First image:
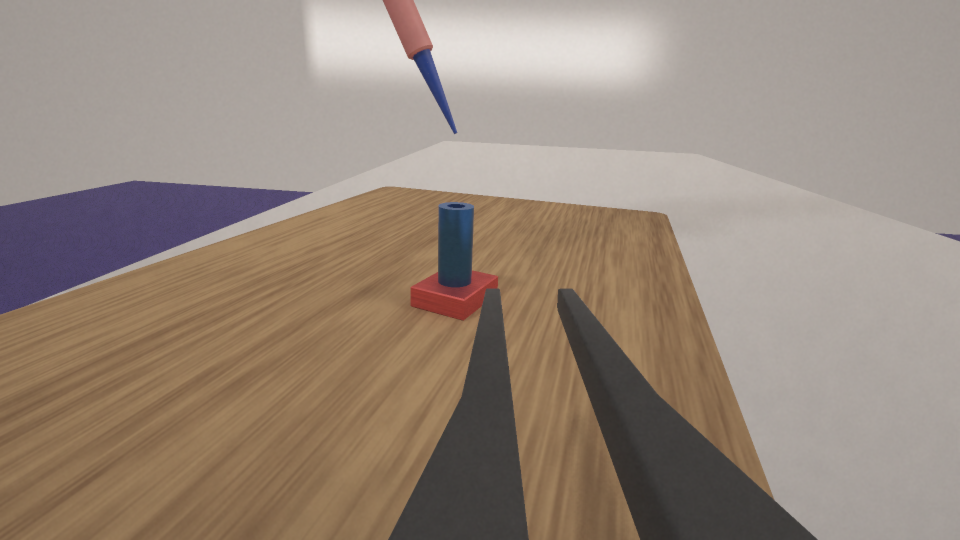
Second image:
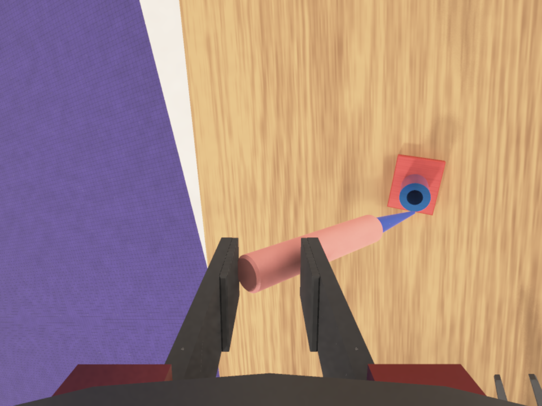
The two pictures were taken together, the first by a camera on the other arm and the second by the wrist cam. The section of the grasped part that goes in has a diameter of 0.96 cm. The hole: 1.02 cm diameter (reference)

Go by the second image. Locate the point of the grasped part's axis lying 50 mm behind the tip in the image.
(361, 231)
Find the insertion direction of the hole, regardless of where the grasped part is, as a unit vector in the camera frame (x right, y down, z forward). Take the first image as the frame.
[-0.04, 0.94, 0.35]
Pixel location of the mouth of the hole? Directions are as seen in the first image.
(456, 205)
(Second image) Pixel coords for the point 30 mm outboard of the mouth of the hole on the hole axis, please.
(415, 207)
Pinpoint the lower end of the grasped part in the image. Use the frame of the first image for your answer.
(455, 133)
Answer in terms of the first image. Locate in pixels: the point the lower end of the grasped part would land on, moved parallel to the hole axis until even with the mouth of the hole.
(454, 206)
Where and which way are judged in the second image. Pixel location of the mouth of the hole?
(414, 197)
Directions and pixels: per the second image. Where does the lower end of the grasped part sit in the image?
(413, 212)
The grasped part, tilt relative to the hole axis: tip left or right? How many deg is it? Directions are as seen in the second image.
Right, 27.4°
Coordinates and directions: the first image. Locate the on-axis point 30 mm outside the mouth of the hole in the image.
(457, 149)
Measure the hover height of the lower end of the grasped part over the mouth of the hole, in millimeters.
38.3 mm
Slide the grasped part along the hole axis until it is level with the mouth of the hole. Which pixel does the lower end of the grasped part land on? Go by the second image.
(413, 199)
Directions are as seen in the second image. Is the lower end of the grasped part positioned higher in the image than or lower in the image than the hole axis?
Lower
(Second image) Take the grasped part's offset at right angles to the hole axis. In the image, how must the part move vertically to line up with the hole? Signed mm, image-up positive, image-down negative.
+1.1 mm
